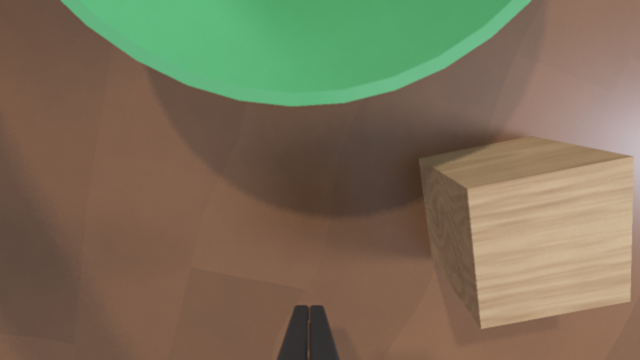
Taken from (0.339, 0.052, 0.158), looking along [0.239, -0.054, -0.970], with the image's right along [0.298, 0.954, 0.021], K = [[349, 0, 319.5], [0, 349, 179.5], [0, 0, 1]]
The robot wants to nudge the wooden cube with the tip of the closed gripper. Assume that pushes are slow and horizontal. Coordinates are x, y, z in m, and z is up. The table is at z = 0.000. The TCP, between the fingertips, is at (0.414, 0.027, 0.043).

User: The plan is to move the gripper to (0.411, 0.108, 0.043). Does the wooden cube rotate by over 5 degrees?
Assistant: No.
